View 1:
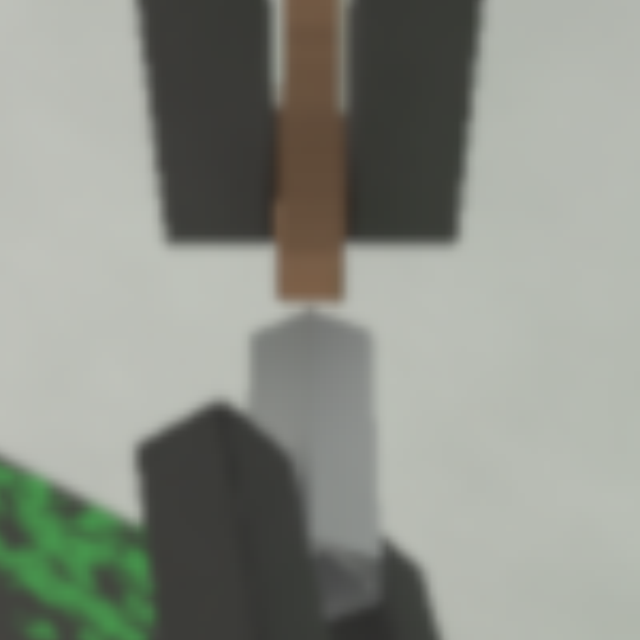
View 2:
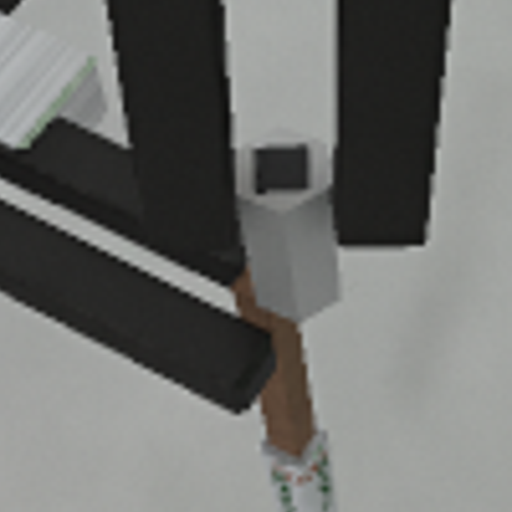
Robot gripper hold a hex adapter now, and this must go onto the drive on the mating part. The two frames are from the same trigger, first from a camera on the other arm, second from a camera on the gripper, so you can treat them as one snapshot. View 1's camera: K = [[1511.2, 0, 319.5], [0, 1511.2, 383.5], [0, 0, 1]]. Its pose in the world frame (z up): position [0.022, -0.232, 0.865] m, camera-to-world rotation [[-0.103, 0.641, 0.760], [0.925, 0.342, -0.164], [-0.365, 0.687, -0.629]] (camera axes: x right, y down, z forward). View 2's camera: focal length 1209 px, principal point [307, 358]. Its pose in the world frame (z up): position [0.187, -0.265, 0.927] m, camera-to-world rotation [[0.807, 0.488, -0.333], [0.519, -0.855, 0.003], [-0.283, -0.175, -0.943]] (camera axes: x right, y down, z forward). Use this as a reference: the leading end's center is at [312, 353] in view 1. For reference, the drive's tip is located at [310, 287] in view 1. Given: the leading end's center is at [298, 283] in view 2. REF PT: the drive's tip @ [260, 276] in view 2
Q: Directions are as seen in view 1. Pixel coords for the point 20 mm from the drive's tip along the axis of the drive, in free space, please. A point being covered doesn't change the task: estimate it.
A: [309, 464]
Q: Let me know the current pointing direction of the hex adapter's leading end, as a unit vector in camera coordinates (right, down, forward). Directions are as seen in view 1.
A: [-0.01, -0.76, 0.65]
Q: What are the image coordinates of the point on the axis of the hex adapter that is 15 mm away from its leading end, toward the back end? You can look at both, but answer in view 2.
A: [288, 218]
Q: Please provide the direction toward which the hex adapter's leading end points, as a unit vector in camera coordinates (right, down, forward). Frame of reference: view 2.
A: [0.07, 0.48, 0.87]
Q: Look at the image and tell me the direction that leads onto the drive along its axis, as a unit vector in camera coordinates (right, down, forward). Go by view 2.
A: [0.07, 0.48, 0.88]
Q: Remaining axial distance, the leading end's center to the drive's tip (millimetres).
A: 2.5 mm
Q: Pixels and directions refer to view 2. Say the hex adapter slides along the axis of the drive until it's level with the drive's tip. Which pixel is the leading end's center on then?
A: [299, 293]
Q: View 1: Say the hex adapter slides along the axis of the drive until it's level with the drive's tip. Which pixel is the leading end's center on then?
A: [312, 333]
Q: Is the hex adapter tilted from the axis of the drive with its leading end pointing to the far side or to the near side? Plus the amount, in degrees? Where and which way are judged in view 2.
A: 0°
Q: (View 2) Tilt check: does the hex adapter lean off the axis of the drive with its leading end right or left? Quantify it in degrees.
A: 0°
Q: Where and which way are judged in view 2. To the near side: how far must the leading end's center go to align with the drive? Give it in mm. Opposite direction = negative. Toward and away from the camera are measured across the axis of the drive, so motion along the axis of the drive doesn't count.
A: -3.8
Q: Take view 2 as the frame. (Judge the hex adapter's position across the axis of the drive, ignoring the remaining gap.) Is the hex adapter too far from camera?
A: No
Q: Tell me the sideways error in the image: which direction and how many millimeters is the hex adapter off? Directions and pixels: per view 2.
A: Right, 4.9 mm
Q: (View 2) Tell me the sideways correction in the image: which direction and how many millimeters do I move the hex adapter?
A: Left, 4.9 mm
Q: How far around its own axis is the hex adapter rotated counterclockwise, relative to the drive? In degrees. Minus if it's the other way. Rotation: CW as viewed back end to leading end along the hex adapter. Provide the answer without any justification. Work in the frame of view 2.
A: +32
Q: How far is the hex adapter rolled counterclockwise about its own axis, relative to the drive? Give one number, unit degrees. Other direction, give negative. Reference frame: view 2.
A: +32
